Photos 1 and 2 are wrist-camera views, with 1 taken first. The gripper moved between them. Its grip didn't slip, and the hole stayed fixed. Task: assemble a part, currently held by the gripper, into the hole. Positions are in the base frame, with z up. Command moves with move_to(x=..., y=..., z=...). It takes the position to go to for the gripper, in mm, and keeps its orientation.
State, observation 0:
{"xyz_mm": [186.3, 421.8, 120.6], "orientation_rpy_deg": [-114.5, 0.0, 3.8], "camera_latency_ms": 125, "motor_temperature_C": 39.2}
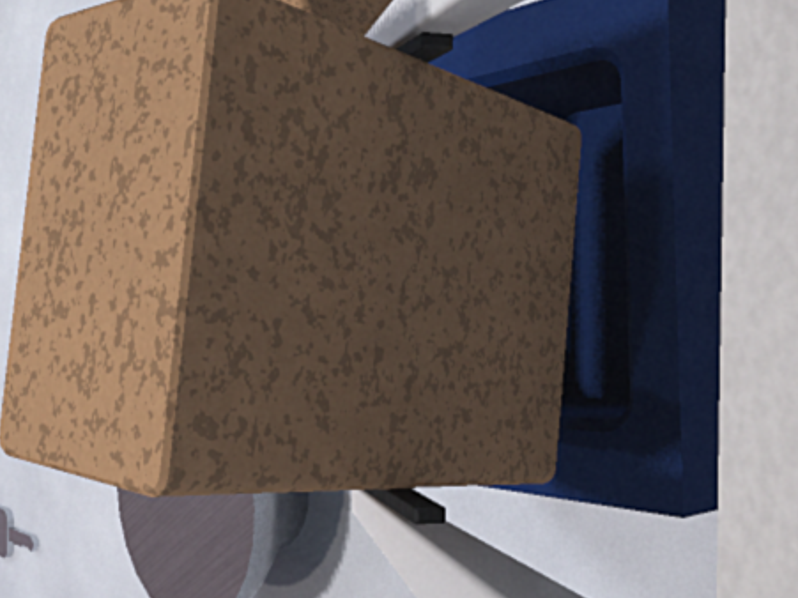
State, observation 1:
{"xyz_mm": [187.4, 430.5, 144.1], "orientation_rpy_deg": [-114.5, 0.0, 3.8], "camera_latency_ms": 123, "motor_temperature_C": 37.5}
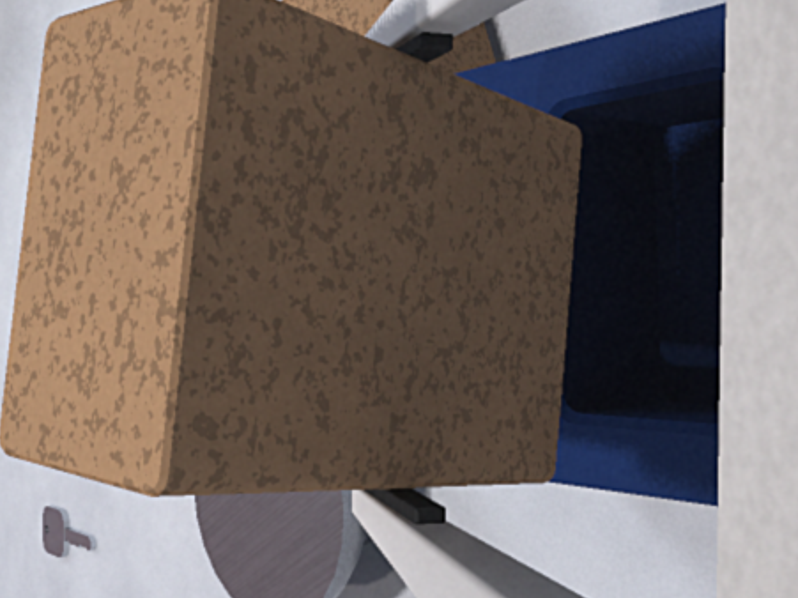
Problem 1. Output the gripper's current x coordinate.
187.4
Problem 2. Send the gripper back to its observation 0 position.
move_to(x=186.3, y=421.8, z=120.6)
